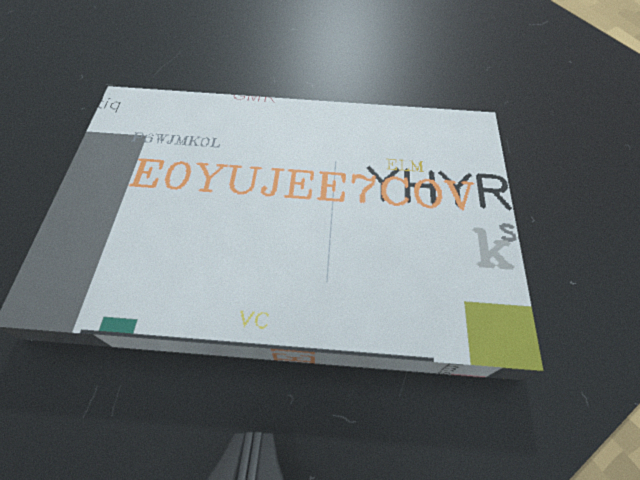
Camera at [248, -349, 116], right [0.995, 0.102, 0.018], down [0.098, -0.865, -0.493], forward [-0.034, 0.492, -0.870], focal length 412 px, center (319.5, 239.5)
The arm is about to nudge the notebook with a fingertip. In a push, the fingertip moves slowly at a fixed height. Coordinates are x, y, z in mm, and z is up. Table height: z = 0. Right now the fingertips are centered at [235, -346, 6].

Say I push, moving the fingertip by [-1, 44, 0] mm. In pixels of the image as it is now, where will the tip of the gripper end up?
[280, 283]

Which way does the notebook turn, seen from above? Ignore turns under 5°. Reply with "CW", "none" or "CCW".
none

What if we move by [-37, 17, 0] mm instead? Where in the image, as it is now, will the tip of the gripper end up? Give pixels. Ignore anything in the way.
[126, 367]

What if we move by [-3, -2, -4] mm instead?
[242, 465]

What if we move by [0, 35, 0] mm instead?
[278, 312]

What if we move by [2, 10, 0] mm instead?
[270, 412]
